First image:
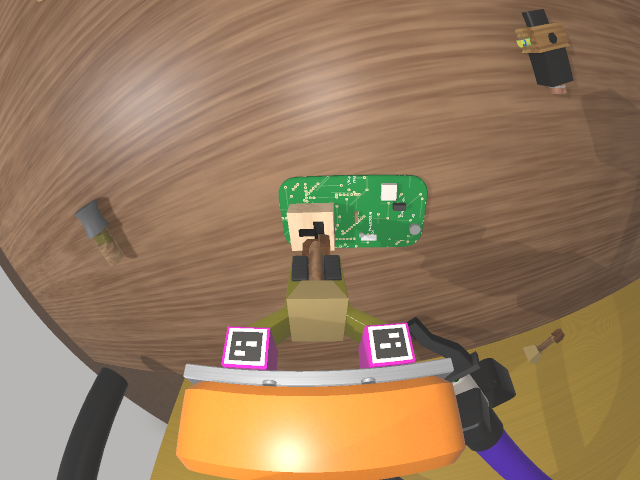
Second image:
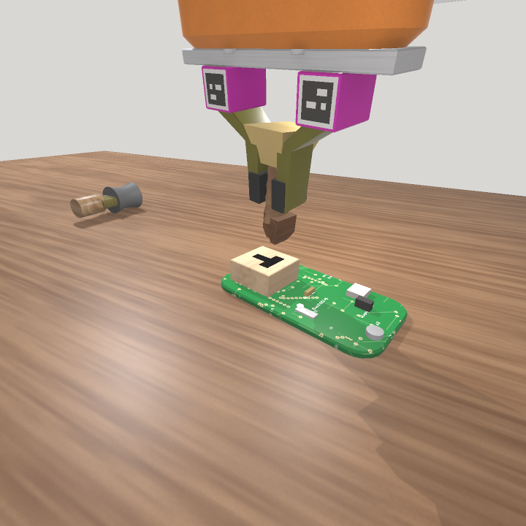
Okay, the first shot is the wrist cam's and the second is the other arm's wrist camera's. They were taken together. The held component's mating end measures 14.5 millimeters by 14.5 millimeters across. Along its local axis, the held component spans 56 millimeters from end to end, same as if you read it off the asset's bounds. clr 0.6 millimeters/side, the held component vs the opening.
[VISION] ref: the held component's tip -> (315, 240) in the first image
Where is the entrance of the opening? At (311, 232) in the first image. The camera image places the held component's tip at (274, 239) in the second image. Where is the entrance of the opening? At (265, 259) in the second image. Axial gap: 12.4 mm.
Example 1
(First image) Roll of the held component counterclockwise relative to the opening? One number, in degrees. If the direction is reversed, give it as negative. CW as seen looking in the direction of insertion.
-4
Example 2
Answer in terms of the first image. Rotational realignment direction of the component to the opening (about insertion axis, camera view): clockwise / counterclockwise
counterclockwise
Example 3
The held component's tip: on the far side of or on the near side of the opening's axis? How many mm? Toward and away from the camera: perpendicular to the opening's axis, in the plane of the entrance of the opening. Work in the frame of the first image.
3.2 mm to the near side
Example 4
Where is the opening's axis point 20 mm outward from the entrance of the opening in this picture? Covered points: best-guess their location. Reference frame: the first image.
(308, 252)
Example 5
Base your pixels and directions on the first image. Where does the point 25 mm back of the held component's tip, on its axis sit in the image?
(316, 271)
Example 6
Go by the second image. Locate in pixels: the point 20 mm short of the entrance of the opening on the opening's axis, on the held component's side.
(266, 225)
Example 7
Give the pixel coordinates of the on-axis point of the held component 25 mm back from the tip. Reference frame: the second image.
(278, 194)
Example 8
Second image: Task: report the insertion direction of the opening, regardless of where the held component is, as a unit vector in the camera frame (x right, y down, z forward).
[-0.03, 0.90, 0.45]
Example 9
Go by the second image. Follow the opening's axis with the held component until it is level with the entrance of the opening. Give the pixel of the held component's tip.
(273, 259)
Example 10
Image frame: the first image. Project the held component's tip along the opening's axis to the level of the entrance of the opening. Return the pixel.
(317, 229)
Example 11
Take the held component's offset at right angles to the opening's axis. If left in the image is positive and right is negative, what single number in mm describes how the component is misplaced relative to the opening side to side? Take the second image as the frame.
-4.5 mm
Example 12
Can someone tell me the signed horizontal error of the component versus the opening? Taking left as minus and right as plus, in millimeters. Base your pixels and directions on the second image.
+4.5 mm
